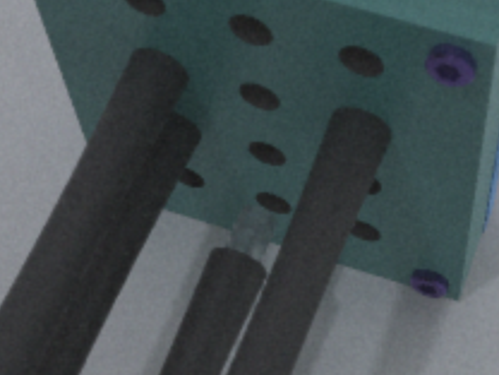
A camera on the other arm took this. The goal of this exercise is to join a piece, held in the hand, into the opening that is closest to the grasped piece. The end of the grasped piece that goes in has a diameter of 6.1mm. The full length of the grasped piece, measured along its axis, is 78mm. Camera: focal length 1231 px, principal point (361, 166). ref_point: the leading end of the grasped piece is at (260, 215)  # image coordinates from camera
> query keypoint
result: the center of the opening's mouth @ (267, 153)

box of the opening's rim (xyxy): [247, 141, 286, 165]
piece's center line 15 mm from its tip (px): (224, 296)
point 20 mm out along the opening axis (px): (219, 258)
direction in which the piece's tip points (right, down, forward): [0.33, -0.81, 0.49]
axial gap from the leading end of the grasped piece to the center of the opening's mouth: 10 mm
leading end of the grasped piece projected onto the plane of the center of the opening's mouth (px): (282, 164)
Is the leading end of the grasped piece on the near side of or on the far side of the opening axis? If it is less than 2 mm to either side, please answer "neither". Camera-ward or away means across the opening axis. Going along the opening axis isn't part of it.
neither
